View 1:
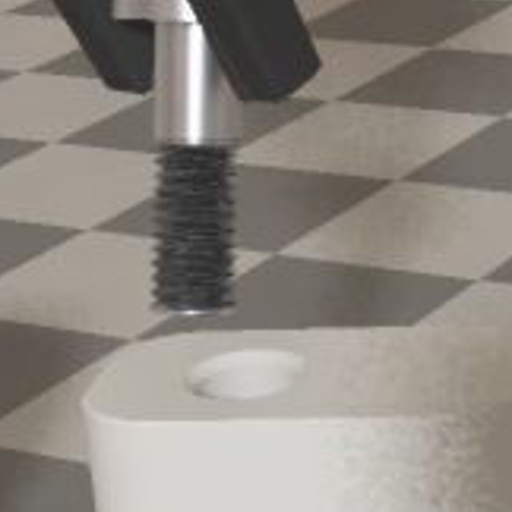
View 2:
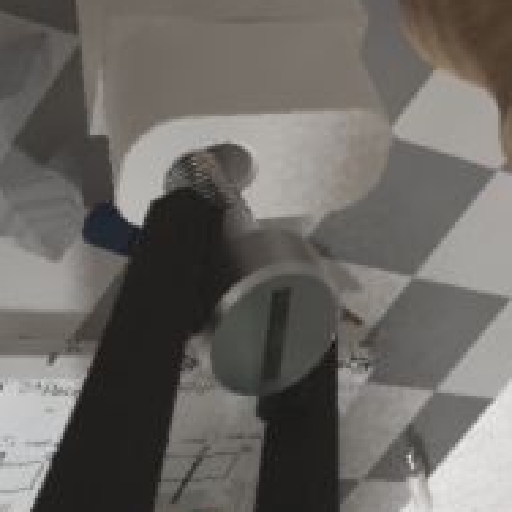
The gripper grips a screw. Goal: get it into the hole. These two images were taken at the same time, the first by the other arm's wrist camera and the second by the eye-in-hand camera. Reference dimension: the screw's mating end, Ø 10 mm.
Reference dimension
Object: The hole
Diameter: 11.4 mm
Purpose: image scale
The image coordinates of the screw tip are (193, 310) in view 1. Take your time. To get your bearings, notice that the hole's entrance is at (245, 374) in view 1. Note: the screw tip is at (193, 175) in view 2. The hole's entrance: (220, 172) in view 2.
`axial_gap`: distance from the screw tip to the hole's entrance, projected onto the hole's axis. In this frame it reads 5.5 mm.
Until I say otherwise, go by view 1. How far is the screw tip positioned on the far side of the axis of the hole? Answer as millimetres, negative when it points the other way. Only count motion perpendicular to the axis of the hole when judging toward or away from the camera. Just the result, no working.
7
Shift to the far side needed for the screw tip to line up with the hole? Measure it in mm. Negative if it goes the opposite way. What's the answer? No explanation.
-7
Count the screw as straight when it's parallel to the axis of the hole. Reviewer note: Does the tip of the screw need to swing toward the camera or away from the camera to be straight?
The tip needs to swing 14° away from the camera.
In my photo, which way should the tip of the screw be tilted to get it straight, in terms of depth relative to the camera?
Away from the camera
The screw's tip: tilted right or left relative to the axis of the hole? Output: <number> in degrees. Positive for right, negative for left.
-7
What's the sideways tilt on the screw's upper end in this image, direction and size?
Right, 7°
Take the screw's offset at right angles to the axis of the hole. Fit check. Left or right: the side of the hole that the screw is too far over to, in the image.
Left
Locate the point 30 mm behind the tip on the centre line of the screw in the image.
(198, 40)
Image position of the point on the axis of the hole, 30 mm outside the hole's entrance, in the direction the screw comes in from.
(217, 112)
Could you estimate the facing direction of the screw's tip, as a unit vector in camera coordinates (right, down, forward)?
[-0.02, 1.00, 0.01]
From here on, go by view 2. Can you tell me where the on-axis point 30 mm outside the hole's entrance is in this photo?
(257, 318)
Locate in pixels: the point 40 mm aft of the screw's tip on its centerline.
(273, 329)
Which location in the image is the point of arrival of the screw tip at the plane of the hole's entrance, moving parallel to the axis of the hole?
(188, 152)
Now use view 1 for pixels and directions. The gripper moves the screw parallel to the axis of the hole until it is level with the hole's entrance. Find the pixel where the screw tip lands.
(198, 356)
